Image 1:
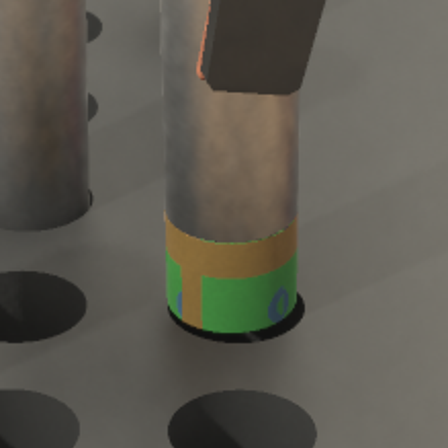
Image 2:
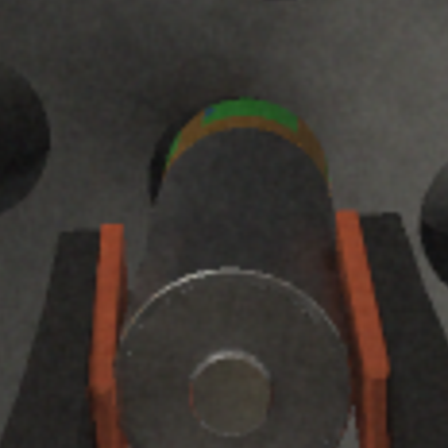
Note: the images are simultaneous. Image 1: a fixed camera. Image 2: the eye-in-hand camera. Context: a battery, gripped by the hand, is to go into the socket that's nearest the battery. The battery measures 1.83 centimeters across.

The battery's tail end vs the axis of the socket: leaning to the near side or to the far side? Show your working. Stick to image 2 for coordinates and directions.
If it were straight, the battery would be seen about 16° from end-on
It's seen about 14° from end-on
Its tail end leans 16 - 14 = 2° to the near side, so its tip points to the far side
Final answer: Near side

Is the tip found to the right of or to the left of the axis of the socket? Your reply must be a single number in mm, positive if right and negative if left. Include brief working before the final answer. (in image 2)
Tip at x=246, y=179, socket at x=234, y=181
Gap along the axis ≈ 0.5 mm
Pushed straight in, it lands at x=246, y=177
Its miss has a component of 12.3 px right
Scale that way ≈ 8.93 px/mm
Offset = 12.3 / 8.93 = 1.4 mm
Final answer: 1.4

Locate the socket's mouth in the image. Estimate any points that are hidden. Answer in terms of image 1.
x=236, y=306

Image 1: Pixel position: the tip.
x=231, y=298

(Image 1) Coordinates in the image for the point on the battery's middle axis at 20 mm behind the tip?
x=231, y=176

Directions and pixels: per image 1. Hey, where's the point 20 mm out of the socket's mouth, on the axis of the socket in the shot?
x=239, y=181

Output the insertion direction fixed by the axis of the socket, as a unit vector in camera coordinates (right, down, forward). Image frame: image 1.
[0.02, 0.84, 0.55]

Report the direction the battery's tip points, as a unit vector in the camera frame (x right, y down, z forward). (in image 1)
[0.05, 0.81, 0.58]

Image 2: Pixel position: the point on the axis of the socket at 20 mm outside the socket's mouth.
x=237, y=235

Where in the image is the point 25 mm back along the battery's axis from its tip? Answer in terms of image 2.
x=242, y=241

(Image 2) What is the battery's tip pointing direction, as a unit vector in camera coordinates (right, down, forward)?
[0.05, -0.07, 1.00]

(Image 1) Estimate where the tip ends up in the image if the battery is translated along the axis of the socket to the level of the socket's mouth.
x=231, y=301

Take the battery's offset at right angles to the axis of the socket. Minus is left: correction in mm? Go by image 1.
0.6 mm

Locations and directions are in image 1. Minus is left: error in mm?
-0.6 mm
